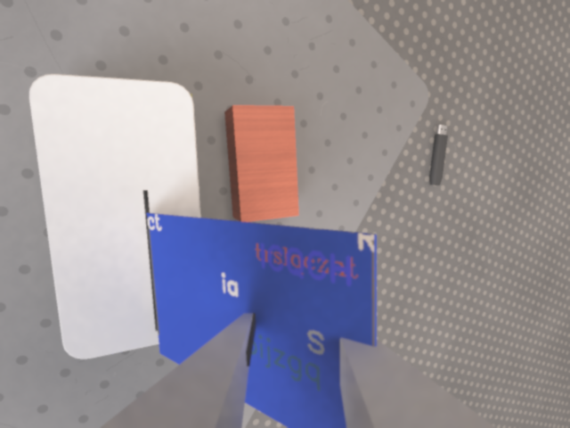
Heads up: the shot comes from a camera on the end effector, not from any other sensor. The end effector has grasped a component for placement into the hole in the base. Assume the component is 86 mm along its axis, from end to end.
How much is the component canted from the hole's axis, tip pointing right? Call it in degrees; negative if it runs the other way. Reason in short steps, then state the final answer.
Tip at (154, 284)
50 mm back along its center line: (251, 318)
If it were straight, that would be at (154, 356)
The difference has a component of 100.3 px right
At about 4.05 px/mm, that's 100.3 / 4.05 = 24.8 mm
Its rear end leans asin(24.8 / 50) = 30° that way, so its tip points left
Answer: -30
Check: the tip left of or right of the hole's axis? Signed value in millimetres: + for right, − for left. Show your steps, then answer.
Tip at (154, 284), hole at (151, 262)
Gap along the axis ≈ 2.6 mm
Pushed straight in, it lands at (154, 282)
Its miss has a component of 2.5 px right
Scale that way ≈ 2.87 px/mm
Offset = 2.5 / 2.87 = 0.9 mm
Answer: +0.9
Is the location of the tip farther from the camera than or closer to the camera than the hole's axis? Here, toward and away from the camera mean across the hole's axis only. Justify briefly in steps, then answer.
Tip at (154, 284), hole at (151, 262)
Gap along the axis ≈ 2.6 mm
Pushed straight in, it lands at (154, 282)
Its miss has a component of 20.0 px farther from the camera
Scale that way ≈ 2.57 px/mm
Offset = 20.0 / 2.57 = 7.8 mm
Answer: farther
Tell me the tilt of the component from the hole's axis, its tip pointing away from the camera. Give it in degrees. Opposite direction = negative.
+4
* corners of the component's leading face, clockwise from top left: (146, 216), (148, 216), (161, 348), (159, 349)
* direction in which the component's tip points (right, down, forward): [-0.79, -0.05, 0.61]
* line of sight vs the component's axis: 33°
